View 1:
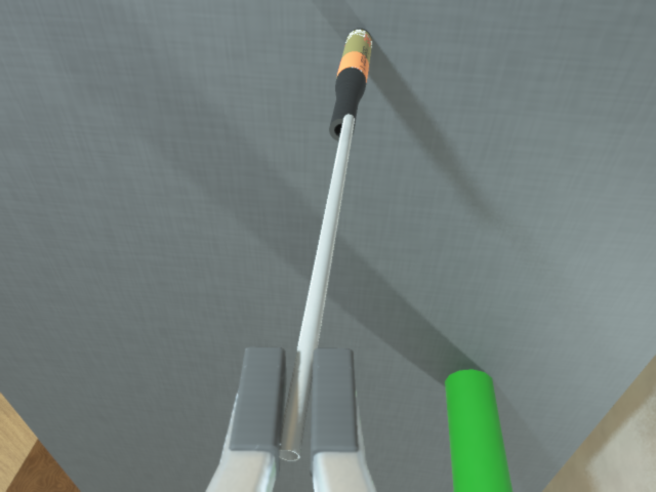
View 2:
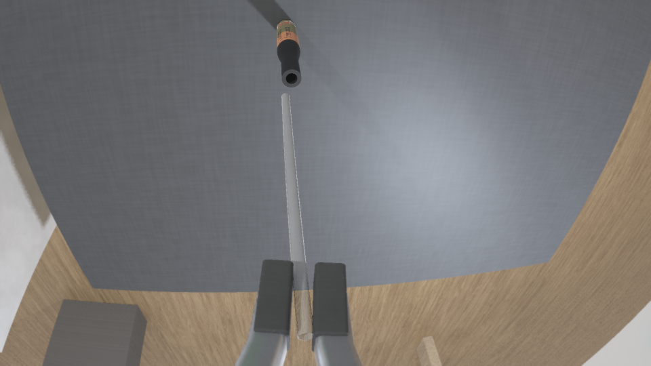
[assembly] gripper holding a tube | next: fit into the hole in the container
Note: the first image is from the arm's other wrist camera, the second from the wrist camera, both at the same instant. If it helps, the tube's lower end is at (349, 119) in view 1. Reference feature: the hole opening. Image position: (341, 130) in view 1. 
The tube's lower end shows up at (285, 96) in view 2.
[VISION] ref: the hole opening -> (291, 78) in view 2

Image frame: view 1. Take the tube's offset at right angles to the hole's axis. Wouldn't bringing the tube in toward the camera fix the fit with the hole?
No
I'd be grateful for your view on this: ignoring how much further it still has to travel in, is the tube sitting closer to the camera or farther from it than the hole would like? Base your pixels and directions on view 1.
closer
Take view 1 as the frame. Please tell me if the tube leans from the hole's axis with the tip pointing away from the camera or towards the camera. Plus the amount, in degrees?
0.0 degrees
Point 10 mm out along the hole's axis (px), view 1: (339, 140)
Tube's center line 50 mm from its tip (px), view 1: (338, 178)
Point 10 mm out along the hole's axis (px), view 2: (292, 84)
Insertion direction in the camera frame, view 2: [-0.12, -0.62, 0.78]
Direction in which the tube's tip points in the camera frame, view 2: [-0.12, -0.62, 0.78]
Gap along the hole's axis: 6.8 mm
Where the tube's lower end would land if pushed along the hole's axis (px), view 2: (285, 92)
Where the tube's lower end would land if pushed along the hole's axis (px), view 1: (350, 112)
